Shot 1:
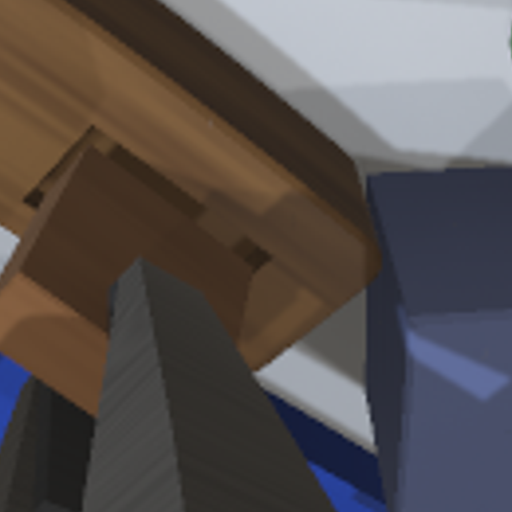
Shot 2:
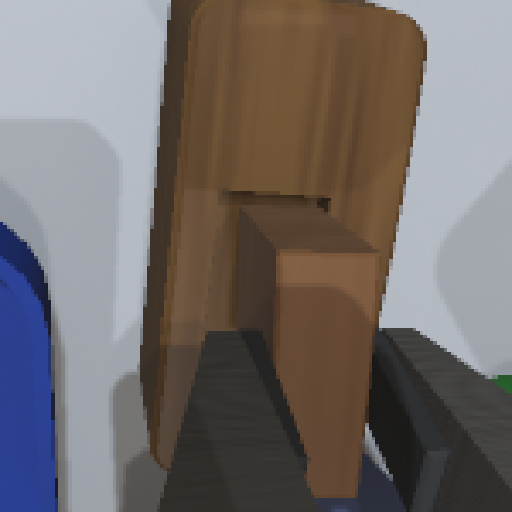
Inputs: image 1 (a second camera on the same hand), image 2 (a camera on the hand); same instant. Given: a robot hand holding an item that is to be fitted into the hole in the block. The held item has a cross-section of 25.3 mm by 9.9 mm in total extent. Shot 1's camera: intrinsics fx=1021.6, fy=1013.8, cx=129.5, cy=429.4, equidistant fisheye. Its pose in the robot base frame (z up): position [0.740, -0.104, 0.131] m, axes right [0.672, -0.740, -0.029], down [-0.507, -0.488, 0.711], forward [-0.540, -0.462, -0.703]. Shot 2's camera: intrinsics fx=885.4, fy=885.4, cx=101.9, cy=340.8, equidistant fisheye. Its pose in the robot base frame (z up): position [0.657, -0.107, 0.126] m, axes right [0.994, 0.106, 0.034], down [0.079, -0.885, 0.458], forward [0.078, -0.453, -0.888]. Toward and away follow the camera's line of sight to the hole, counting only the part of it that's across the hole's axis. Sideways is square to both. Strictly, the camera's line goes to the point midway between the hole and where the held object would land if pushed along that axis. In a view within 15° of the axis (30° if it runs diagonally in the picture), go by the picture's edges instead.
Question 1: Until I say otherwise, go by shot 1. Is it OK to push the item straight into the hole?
No. Swing the item's rear end 10.2 deg right and 2.9 deg away from the camera, pivoting on its leading end. Twist it 3.6 deg clockwise, as seen from its rear end. Shift the item 1.5 mm away from the camera. Then guide it straight in.
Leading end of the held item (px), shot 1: (149,230)
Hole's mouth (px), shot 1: (149,228)
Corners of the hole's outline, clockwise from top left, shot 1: (92,124), (273,257), (199,320), (21,201)
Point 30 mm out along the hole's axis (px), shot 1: (145,390)
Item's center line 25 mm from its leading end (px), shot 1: (103,351)
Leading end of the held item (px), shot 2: (274,304)
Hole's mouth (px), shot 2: (260,302)
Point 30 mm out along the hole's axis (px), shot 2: (317,428)
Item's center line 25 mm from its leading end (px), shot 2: (313,368)
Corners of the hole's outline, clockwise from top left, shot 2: (220,189), (330,197), (295,401), (194,398)
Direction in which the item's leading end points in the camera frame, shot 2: [0.03, -0.30, 0.95]
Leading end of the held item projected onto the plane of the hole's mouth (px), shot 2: (270,295)
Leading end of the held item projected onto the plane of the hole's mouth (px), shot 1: (150,218)
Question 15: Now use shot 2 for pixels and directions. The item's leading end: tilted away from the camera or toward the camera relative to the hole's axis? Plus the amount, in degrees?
Away, 10.5 deg
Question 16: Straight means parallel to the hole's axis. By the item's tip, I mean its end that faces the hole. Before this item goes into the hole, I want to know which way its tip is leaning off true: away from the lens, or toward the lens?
Away from the lens
